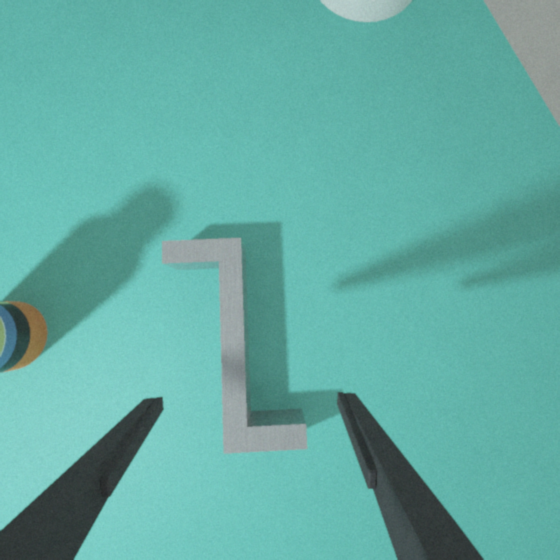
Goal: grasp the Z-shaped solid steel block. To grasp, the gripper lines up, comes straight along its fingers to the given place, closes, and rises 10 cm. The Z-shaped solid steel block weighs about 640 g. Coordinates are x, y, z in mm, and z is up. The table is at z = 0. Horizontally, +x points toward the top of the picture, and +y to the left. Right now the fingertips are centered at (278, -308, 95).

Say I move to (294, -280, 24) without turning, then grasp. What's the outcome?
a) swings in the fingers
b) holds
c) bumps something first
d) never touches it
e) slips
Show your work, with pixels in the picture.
Open fingertips: (160, 343) and (268, 341)
Their height above the table: 24 mm
Way in: clear.
The fingers overlap it by 7 mm from their tips.
Width at the pads: 13 mm
Once gripped, the pads press on it head-on.
Weight: about 640 g
Center of mass: (235, 339)
The pads can hold that.
Answer: b
